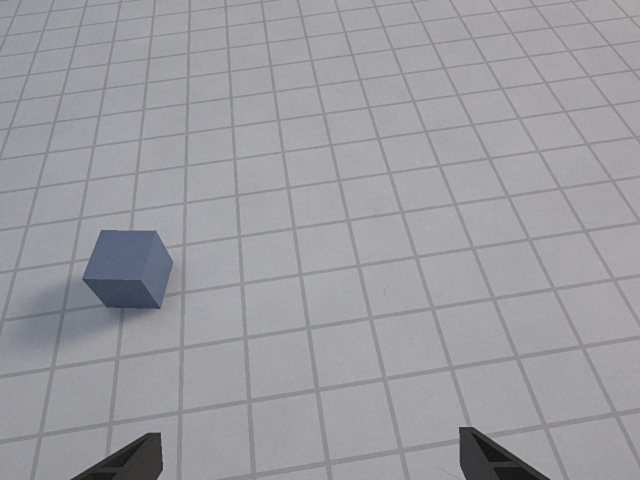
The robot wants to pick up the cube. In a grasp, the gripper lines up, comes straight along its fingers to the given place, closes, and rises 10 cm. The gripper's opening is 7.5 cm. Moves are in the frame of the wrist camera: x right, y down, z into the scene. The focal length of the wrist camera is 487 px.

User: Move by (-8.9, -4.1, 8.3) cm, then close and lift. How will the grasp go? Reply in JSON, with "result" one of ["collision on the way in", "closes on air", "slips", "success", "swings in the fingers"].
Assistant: {"result": "success"}

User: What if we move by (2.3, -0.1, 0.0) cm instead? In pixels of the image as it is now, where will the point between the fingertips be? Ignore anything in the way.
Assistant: (401, 446)
